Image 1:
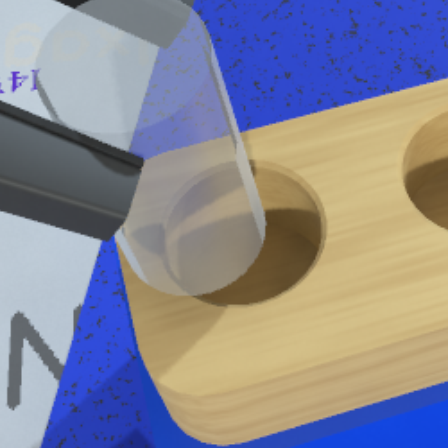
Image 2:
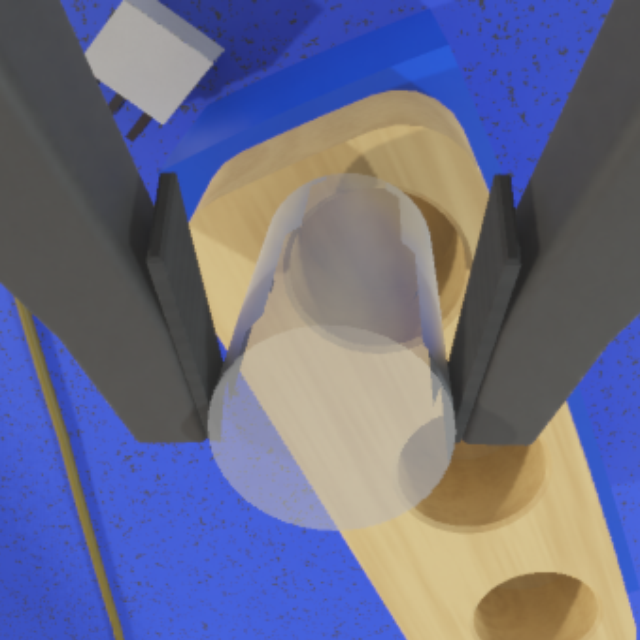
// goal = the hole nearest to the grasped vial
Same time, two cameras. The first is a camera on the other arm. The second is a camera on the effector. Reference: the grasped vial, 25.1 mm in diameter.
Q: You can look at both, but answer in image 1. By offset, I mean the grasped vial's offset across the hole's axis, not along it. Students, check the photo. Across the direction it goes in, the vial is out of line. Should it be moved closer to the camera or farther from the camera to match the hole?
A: Farther
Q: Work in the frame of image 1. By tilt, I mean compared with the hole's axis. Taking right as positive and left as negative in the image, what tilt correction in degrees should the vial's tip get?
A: -2°
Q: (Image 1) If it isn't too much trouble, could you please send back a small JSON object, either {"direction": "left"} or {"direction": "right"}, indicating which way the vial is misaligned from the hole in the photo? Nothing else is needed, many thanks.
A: {"direction": "left"}
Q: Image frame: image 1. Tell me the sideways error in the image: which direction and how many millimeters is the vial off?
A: Left, 8 mm
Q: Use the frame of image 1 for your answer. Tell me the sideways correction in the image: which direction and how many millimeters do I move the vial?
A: Right, 8 mm
